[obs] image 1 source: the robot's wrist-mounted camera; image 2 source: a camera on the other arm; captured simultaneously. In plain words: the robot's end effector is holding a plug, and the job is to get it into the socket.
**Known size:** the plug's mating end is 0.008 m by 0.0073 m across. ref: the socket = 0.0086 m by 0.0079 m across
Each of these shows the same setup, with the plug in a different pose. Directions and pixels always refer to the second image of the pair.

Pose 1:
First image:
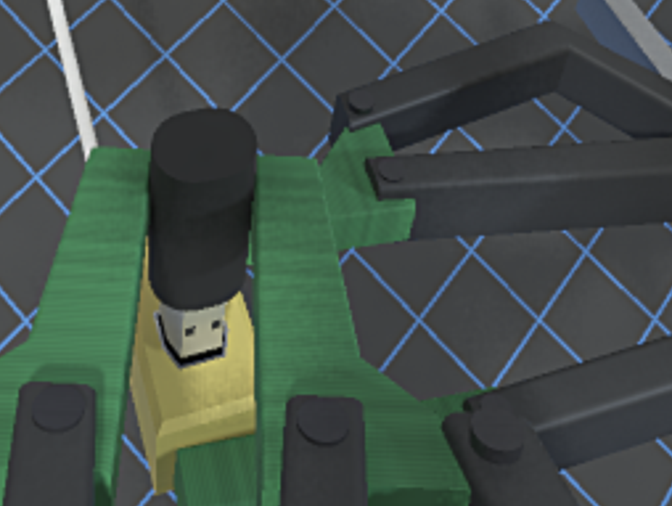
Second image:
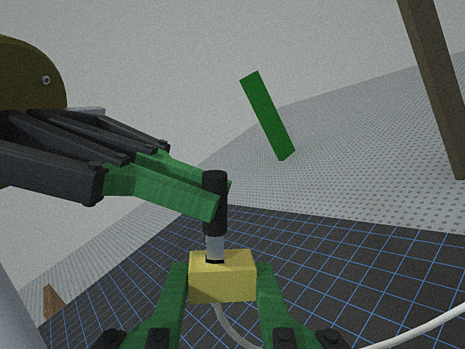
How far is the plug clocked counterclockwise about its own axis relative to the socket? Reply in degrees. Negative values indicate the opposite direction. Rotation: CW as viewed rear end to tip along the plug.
0
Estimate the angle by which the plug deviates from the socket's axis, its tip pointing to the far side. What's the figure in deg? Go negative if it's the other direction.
0
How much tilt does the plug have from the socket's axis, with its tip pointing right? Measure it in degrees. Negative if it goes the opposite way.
0
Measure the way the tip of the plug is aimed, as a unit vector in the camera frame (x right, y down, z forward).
[-0.01, 0.98, 0.22]

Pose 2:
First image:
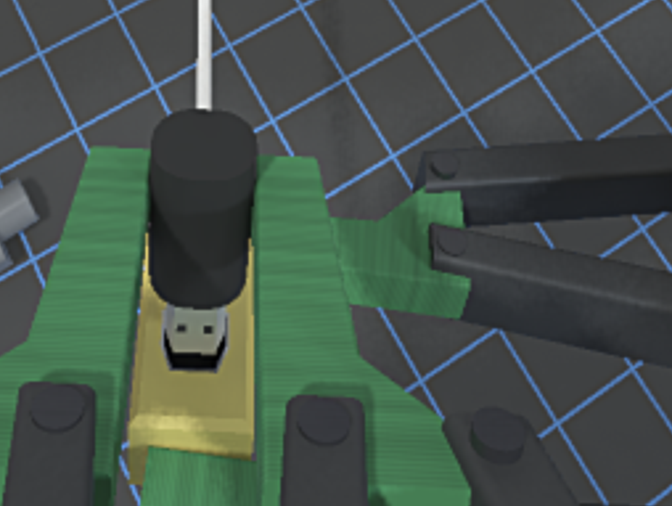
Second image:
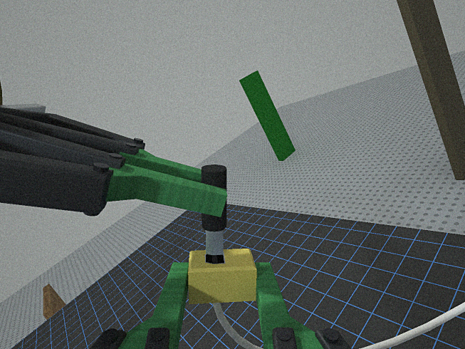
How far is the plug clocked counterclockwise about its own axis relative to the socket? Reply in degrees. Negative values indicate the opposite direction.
0
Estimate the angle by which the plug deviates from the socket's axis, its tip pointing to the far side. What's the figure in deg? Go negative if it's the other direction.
0
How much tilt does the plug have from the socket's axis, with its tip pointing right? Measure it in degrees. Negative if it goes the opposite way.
0
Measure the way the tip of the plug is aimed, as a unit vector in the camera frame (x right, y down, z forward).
[-0.01, 0.98, 0.21]

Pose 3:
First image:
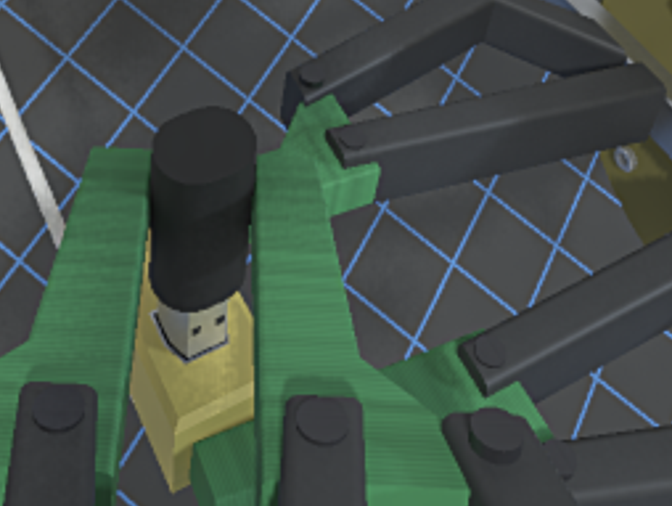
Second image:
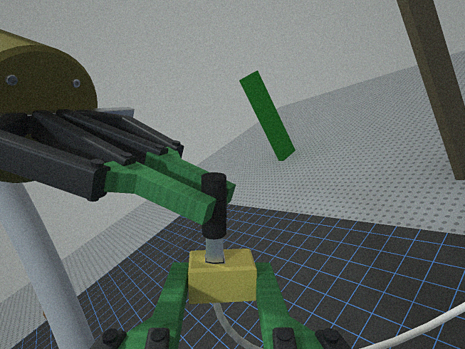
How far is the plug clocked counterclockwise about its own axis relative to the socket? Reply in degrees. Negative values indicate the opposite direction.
0
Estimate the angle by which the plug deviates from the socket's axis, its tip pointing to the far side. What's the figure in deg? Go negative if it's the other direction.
0
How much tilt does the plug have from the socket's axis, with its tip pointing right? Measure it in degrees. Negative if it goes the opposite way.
0
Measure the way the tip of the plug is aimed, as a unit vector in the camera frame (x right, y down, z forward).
[0.00, 0.98, 0.21]

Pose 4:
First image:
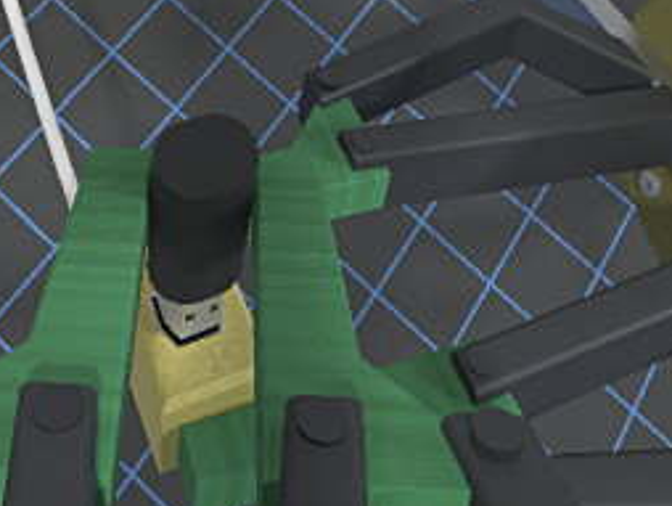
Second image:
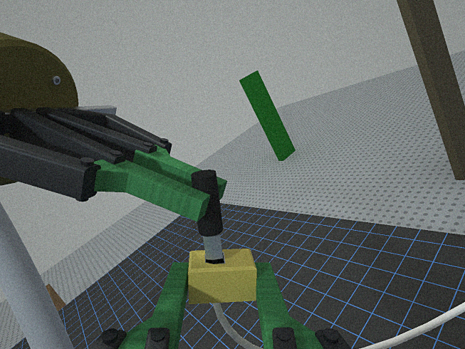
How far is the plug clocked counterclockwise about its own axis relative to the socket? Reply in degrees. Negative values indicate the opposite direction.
1
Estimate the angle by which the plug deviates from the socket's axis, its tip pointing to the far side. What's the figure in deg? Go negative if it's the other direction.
-1
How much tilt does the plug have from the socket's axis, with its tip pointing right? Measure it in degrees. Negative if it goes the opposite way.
7
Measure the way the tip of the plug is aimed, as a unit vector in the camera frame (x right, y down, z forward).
[0.11, 0.97, 0.20]
